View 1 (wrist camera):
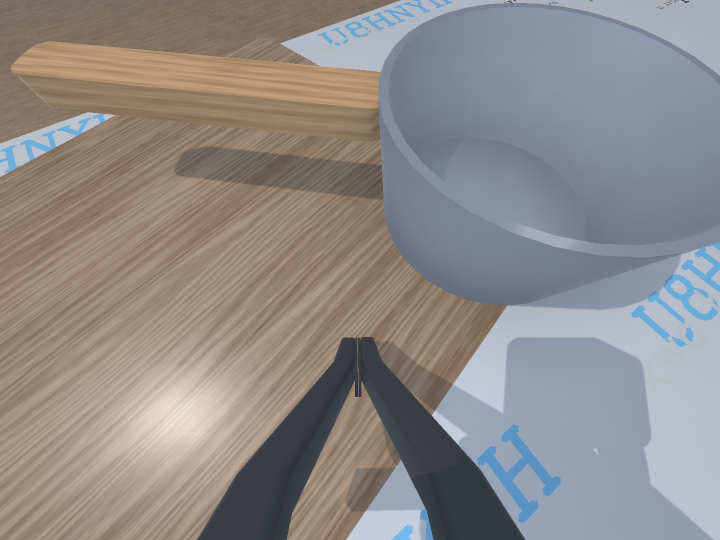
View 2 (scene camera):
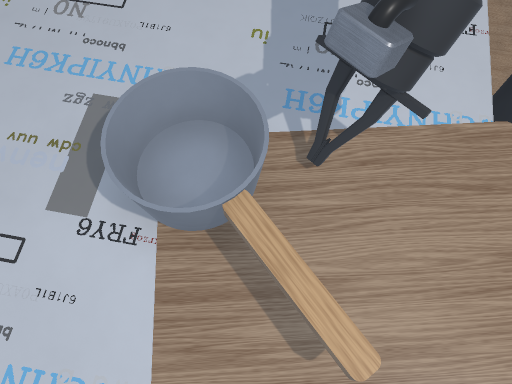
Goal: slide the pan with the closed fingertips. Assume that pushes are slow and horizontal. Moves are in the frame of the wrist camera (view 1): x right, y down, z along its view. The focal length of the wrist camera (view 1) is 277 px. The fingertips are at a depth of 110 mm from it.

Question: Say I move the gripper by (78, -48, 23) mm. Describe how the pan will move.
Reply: It slides, and turns counterclockwise by about 35° (seen from above).
